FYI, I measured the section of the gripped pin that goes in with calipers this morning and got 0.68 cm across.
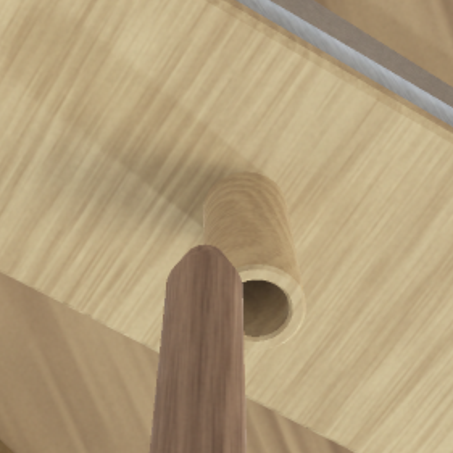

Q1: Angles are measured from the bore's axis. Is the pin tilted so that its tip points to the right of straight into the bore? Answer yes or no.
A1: yes
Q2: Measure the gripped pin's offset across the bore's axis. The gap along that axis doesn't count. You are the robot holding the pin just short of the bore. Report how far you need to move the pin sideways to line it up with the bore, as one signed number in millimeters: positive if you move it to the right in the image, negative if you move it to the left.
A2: +4.7 mm
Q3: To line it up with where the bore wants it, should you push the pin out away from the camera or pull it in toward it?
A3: Push out
